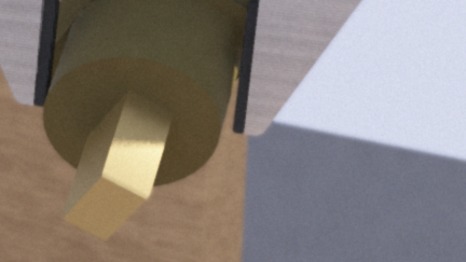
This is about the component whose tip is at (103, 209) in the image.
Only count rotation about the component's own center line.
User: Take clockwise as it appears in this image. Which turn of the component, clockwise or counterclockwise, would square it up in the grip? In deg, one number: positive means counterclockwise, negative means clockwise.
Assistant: 28

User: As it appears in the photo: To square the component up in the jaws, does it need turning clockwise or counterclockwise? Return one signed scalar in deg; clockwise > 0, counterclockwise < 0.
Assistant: -28

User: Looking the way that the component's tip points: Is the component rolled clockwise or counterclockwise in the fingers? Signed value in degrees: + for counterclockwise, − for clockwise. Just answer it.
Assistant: 28

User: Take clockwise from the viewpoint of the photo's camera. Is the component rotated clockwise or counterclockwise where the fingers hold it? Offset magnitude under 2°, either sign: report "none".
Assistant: clockwise
